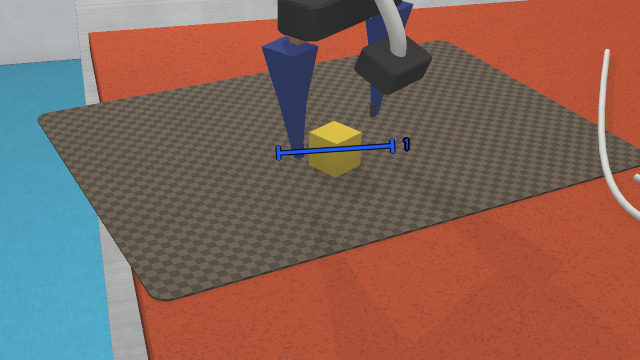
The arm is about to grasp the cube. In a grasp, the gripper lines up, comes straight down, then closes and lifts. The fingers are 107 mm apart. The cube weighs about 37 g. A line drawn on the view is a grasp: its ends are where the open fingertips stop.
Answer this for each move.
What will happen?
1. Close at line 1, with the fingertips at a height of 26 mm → It slips out as the fingers close.
